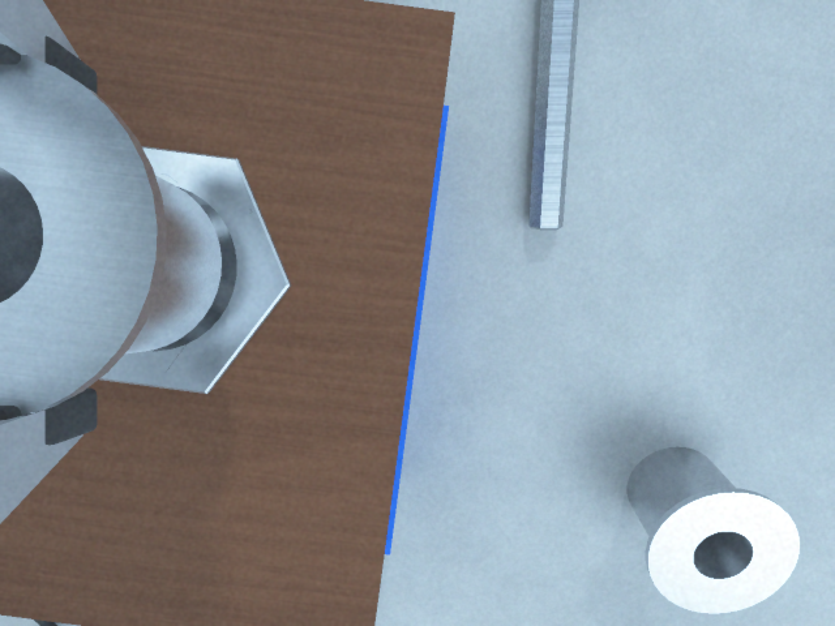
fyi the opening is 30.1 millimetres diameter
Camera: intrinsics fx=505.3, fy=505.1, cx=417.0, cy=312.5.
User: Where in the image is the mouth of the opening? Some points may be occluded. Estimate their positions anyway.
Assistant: (152,267)

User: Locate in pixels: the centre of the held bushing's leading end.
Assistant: (133,263)

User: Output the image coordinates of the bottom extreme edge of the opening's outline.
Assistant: (138,349)

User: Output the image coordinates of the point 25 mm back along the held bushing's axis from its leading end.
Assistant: (12,242)

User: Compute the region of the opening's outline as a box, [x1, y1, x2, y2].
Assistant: [68, 183, 236, 351]

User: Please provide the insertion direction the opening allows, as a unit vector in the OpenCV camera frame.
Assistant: [0.00, 0.00, 1.00]

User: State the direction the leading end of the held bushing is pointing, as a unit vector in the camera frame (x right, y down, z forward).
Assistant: [0.00, 0.00, 1.00]

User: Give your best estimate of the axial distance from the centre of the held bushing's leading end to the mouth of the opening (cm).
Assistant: 0.64 cm

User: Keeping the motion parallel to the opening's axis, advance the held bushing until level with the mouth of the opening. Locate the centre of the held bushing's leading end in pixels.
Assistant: (153,267)

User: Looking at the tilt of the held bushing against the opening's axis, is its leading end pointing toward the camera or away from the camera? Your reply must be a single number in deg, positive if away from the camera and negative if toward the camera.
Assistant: 0
